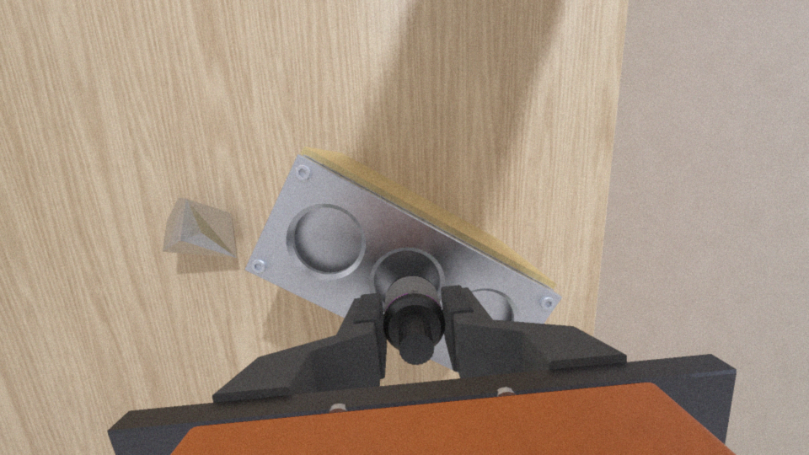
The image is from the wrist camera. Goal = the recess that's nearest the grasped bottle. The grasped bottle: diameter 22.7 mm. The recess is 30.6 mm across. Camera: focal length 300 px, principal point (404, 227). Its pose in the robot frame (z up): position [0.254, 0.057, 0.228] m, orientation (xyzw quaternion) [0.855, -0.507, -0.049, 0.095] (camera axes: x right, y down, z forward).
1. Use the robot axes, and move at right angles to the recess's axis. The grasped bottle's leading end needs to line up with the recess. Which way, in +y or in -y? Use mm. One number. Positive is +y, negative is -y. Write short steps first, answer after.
Move right ≈ -1.6 mm, along [0.54, -0.84, 0.00]
Move away from the camera ≈ -4.6 mm, along [-0.84, -0.54, 0.00]
y: -1.6 × -0.84 + -4.6 × -0.54 = 3.8 mm
So: 3.8
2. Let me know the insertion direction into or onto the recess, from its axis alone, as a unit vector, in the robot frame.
[0.00, 0.00, -1.00]
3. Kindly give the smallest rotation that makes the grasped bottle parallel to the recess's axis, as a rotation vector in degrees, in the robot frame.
[0, 0, 0]
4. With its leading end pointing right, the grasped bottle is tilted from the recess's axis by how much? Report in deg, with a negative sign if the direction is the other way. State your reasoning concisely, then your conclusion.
Leading end at (411, 297)
30 mm back along its center line: (415, 335)
If it were straight, that would be at (414, 335)
The difference has a component of 0.8 px right
At about 2.92 px/mm, that's 0.8 / 2.92 = 0.3 mm
Its back end leans asin(0.3 / 30) = 1° that way, so its leading end points left
So: -1
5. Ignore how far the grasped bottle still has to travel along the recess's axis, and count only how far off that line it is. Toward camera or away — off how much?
4.6 mm away from the camera.
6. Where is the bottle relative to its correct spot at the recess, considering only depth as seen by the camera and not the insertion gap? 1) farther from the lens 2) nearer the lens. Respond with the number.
1
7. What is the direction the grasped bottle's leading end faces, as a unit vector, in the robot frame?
[0.00, 0.01, -1.00]
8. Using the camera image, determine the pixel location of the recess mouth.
(407, 284)
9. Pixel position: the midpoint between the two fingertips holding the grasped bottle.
(413, 316)
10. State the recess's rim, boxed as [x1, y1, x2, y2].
[373, 252, 440, 315]
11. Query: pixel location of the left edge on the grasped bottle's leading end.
(390, 298)
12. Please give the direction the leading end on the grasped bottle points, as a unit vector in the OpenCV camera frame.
[-0.02, -0.21, 0.98]
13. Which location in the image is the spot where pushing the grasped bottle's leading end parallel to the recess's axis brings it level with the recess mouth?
(411, 293)
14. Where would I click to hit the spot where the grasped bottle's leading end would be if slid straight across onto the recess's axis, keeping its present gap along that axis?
(407, 288)
